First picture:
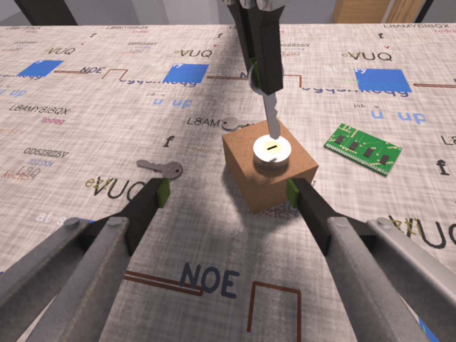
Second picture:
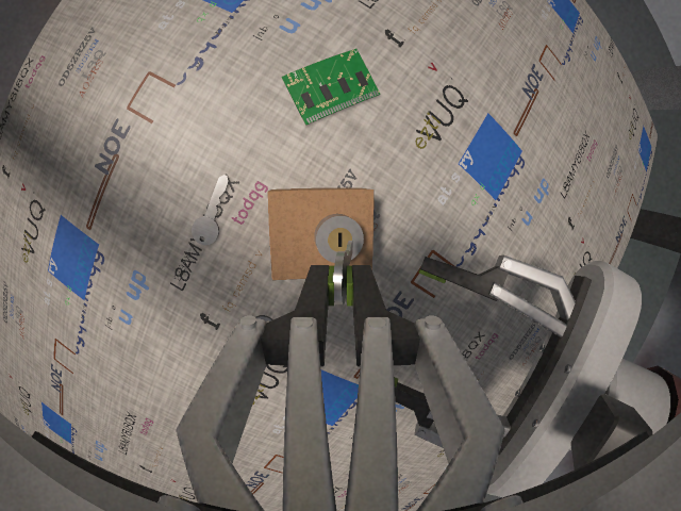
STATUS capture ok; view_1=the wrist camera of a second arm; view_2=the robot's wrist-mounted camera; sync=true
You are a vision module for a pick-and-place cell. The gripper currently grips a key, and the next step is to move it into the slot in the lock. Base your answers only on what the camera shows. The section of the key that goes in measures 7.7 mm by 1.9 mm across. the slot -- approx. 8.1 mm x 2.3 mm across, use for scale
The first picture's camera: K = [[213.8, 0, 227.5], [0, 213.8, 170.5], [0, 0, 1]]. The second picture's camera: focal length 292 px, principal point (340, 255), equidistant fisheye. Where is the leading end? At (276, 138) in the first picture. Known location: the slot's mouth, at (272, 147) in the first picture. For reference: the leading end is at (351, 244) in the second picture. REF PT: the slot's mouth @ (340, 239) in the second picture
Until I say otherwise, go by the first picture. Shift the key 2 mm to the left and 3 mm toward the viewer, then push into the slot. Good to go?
Not yet. That move goes the wrong way. Tilt the key's tail end 14° to the right and 11° toward the viewer, pivoting on its leading end. Move the key 2 mm to the left and 3 mm away from the viewer. Then slide it straight in.
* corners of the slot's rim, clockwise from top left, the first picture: (266, 148), (276, 144), (277, 146), (267, 150)
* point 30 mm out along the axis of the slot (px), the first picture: (276, 114)
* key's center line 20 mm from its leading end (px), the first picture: (271, 111)
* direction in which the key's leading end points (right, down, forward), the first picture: [0.27, 0.74, 0.61]
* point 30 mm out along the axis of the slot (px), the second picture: (351, 253)
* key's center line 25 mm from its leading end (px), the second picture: (345, 262)
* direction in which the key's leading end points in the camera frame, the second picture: [0.13, -0.34, 0.93]
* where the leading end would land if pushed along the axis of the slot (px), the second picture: (346, 239)
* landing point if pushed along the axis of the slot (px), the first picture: (274, 151)
